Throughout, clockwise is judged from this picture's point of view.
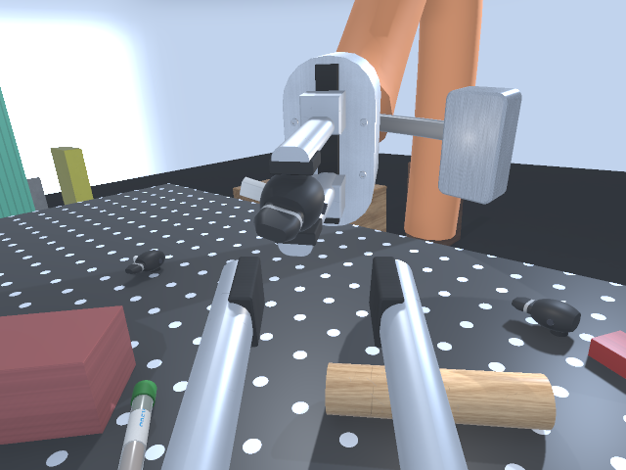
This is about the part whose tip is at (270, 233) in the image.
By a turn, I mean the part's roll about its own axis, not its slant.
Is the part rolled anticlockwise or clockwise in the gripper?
Clockwise
